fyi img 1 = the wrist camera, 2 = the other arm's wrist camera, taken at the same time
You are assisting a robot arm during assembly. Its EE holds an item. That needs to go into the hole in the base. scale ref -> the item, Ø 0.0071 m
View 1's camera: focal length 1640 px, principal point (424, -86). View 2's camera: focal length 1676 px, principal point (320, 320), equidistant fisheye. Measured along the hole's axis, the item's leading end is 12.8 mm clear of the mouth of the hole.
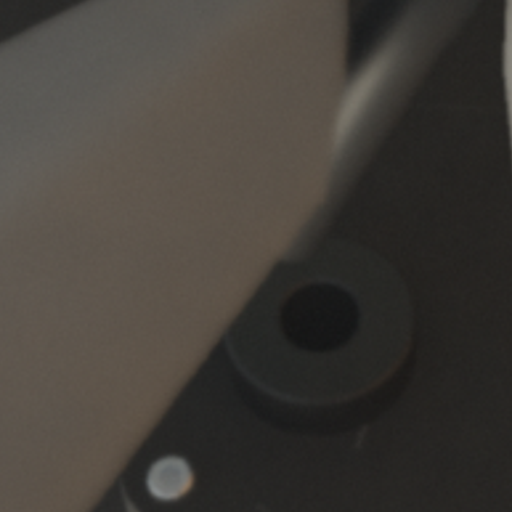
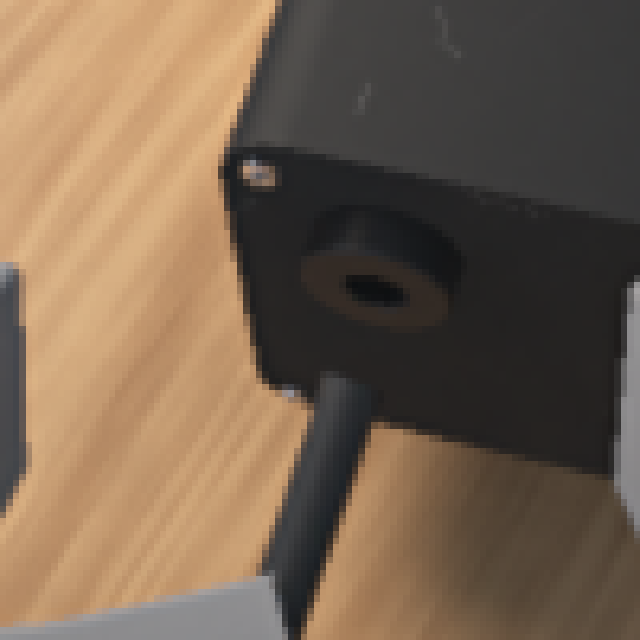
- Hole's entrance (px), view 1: (319, 314)
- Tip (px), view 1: (287, 225)
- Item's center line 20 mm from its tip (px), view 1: (356, 109)
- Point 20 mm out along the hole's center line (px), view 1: (313, 187)
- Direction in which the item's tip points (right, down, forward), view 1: [-0.34, 0.60, 0.72]
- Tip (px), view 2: (353, 383)
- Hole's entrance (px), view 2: (374, 292)
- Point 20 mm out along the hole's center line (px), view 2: (328, 448)
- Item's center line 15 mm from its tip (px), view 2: (311, 512)
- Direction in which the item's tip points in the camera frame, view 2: [0.31, -0.95, 0.09]
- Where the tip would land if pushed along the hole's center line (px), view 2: (382, 283)
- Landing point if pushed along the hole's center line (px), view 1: (293, 303)

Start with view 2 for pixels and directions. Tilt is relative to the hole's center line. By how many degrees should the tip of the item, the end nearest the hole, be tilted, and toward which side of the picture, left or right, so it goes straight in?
2° to the left

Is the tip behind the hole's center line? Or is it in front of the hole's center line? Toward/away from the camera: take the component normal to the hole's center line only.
In front

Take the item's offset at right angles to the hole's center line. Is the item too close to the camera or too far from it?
Too close

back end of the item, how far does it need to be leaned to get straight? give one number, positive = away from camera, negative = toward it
-20°

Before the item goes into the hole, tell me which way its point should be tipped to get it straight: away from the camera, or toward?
Away
